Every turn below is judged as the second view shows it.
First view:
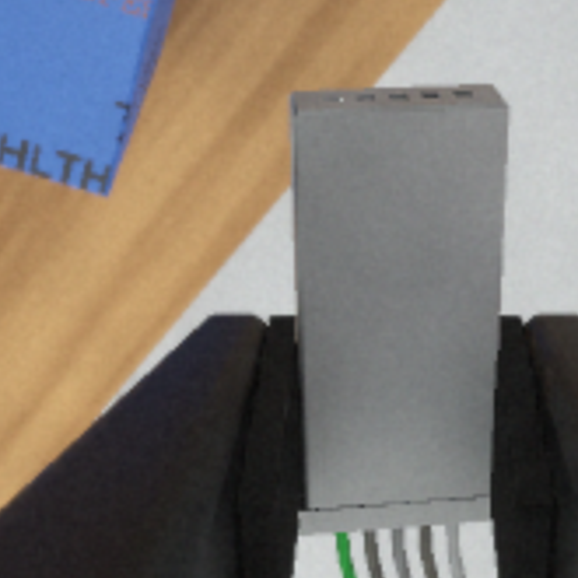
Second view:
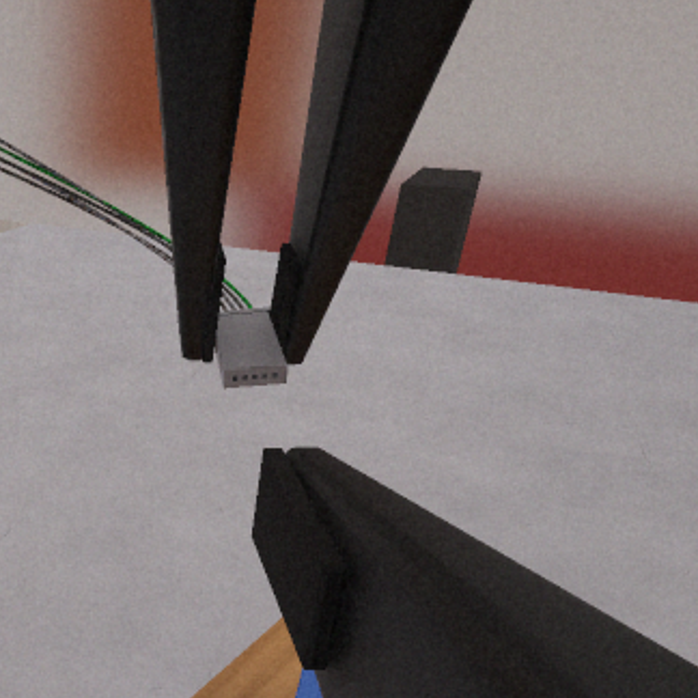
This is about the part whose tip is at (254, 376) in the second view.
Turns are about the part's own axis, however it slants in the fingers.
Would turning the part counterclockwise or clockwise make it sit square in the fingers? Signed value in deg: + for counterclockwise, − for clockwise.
-8.2

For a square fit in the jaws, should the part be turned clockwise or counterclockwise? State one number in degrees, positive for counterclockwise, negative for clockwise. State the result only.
-8.2
